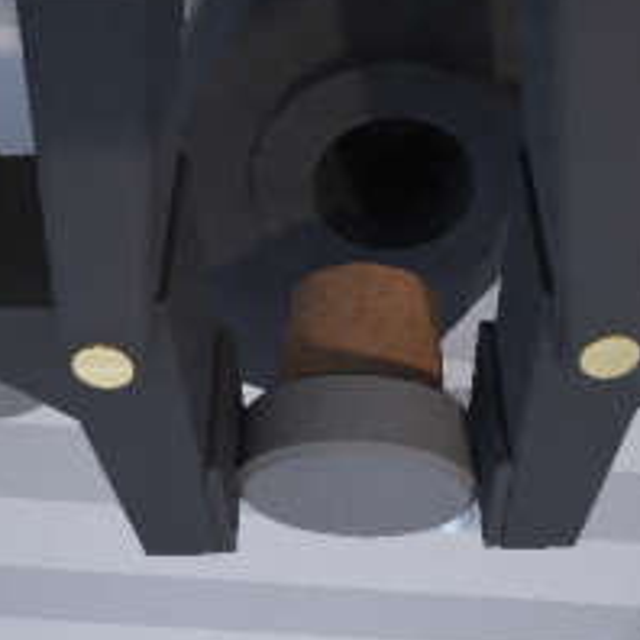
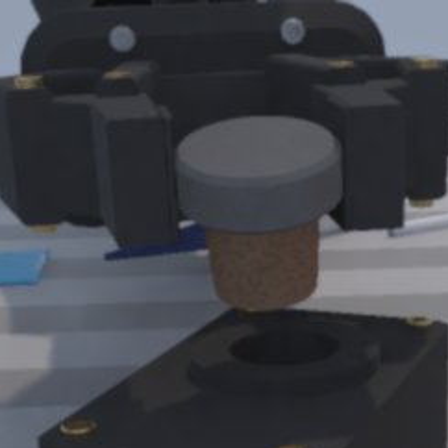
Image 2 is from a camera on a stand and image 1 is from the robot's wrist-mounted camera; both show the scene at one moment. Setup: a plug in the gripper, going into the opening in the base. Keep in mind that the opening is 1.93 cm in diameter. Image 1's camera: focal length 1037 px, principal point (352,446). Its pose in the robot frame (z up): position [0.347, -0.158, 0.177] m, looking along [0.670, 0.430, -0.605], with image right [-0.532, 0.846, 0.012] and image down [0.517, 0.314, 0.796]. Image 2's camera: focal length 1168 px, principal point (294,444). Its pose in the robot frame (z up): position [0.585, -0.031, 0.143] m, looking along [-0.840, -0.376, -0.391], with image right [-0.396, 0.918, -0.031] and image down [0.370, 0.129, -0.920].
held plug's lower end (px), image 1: (365,305)
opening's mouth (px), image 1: (393,188)
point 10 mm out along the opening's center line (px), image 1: (396,246)
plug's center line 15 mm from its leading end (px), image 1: (359,424)
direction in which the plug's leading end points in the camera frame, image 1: [0.04, -0.91, 0.41]
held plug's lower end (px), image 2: (266,284)
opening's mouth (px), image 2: (284,347)
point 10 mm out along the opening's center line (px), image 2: (282,291)
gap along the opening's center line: 13.0 mm
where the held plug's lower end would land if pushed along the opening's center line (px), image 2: (269,360)
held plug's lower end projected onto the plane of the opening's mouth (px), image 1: (363,229)
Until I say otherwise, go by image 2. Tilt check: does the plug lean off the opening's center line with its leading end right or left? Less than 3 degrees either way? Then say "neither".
neither
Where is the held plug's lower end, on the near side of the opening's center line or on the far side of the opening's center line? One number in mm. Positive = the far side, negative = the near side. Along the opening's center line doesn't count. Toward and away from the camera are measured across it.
-6.5
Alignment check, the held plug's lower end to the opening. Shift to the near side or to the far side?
far side
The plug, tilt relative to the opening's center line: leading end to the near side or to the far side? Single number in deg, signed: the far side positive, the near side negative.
13
